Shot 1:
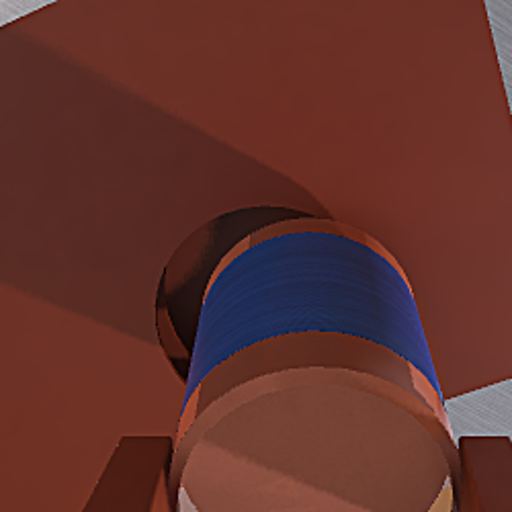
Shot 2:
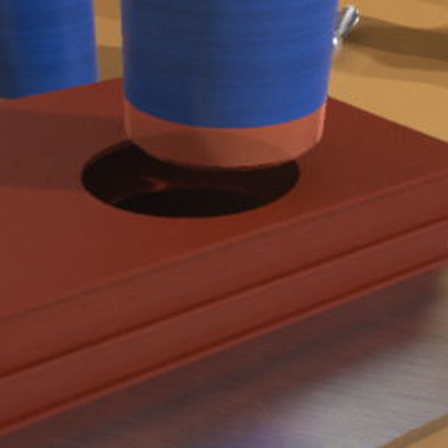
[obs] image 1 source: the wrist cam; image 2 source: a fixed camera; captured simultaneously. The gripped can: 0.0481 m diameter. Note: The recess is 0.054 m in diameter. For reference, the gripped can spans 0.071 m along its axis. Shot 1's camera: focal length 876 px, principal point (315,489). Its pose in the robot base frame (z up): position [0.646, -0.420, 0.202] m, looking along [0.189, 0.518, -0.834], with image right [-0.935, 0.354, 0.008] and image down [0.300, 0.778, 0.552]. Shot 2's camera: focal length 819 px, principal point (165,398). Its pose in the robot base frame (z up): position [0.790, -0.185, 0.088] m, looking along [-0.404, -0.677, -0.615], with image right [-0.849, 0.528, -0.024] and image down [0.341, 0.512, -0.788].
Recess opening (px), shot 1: (269,321)
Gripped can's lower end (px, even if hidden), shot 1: (308,320)
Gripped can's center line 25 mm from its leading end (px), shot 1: (310,372)
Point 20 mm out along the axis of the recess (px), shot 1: (266,357)
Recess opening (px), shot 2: (189,170)
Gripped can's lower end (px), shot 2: (222,133)
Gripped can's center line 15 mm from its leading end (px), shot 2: (225,70)
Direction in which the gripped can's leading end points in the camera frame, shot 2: [0.00, 0.77, 0.64]
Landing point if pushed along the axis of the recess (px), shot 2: (222,161)
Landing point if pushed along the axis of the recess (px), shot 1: (308,308)
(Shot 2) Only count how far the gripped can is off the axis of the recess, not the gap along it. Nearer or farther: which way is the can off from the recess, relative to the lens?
Farther
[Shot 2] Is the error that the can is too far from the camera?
Yes
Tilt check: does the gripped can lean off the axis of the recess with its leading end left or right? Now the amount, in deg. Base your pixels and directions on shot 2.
Left, 1.4 degrees
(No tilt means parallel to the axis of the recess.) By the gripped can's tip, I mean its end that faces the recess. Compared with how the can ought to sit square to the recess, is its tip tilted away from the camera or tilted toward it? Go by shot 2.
Away from the camera
